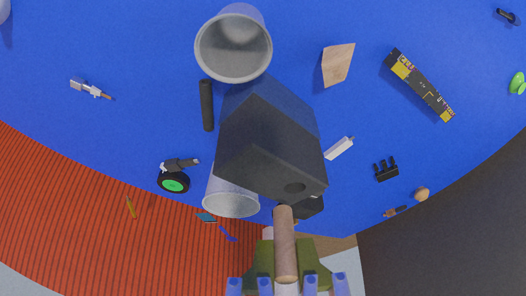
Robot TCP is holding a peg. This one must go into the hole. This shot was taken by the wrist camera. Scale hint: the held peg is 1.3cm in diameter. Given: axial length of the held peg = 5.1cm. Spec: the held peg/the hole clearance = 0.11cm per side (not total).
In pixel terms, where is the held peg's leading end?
x=282, y=209
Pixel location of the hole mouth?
x=294, y=188
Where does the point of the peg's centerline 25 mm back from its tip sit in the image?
x=284, y=241
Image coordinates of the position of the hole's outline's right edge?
x=305, y=187
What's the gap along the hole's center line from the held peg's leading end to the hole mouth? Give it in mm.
11 mm
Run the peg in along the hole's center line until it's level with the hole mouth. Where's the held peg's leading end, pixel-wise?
x=281, y=195
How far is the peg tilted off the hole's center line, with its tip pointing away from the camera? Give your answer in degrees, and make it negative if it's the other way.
+14.8
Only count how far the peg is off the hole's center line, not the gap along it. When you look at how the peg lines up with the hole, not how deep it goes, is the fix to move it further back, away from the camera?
No
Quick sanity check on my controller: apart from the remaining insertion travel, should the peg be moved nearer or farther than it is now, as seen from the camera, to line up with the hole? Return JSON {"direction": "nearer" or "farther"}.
{"direction": "nearer"}
